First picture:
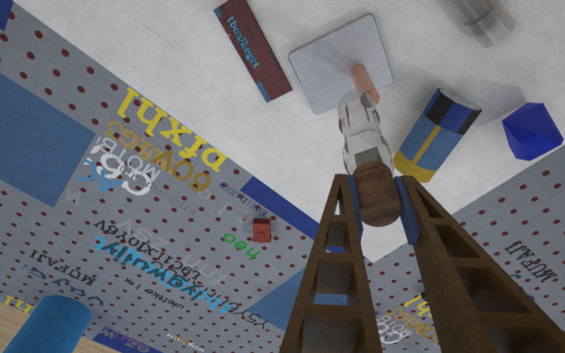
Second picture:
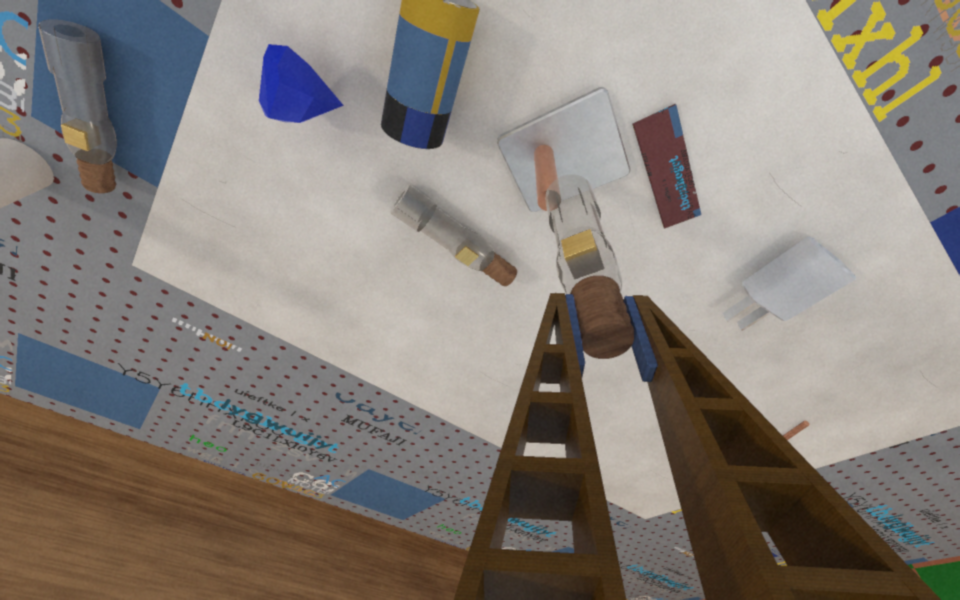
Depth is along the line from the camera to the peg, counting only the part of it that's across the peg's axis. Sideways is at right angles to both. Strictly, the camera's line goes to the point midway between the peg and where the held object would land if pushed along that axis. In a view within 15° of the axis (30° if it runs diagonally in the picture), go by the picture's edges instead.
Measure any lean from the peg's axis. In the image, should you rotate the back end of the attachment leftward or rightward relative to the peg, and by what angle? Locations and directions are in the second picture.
Leftward, 1.7°

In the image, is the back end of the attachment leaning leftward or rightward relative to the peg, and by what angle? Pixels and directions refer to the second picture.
Rightward, 1.7°

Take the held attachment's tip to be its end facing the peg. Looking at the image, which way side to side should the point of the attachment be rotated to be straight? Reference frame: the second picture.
Right

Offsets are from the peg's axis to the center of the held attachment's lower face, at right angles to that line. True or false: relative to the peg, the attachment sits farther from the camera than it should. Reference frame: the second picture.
False

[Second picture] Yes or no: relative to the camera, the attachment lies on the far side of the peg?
No

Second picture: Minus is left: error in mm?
7.1 mm
